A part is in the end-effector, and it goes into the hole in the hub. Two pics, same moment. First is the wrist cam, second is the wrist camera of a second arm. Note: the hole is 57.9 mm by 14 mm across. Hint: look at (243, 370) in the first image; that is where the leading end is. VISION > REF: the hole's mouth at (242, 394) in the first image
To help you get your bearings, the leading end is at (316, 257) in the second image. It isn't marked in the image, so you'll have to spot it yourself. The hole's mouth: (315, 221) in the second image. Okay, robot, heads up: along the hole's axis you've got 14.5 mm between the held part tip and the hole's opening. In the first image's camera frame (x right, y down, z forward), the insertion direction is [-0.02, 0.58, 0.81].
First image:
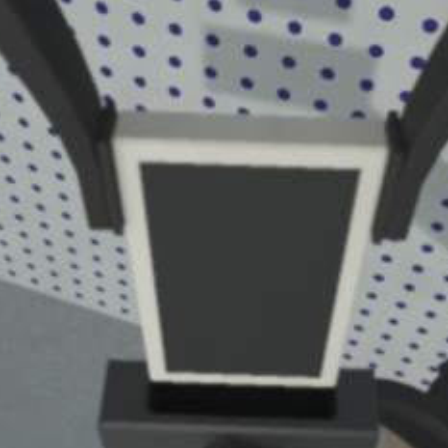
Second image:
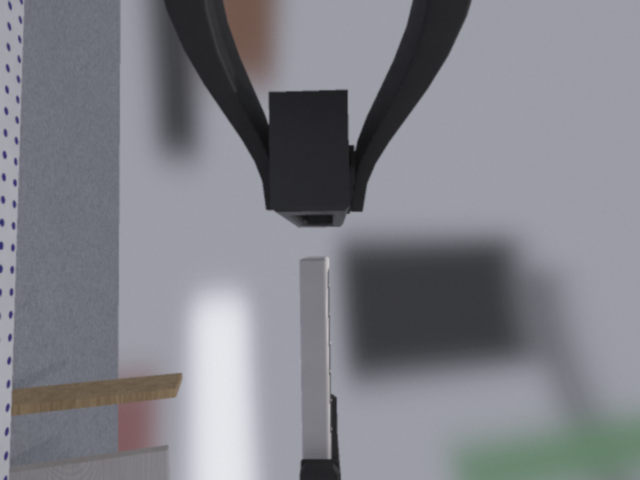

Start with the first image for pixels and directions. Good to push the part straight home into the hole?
Yes. It's lined up and straight, so slide it straight in.

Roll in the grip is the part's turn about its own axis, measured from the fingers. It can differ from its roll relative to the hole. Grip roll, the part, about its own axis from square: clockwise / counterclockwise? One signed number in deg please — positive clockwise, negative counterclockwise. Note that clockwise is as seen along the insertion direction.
0
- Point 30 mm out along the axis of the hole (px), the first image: (244, 341)
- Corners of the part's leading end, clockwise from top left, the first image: (155, 355), (332, 361), (333, 385), (152, 379)
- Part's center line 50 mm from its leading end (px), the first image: (246, 262)
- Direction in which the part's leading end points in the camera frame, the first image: [-0.02, 0.58, 0.81]
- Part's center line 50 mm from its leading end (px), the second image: (318, 382)
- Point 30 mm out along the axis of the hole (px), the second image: (316, 295)
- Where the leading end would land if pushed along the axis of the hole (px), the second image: (315, 221)
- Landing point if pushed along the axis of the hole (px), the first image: (242, 394)
